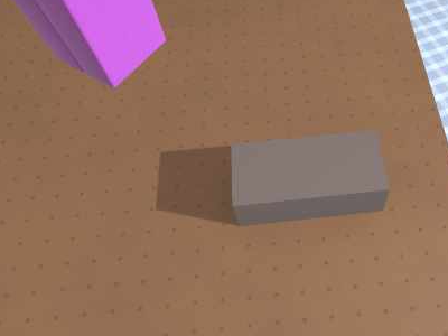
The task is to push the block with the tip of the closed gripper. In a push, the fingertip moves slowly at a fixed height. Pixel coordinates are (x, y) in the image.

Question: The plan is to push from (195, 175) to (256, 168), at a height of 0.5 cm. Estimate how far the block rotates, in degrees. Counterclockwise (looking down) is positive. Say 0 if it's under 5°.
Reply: -13
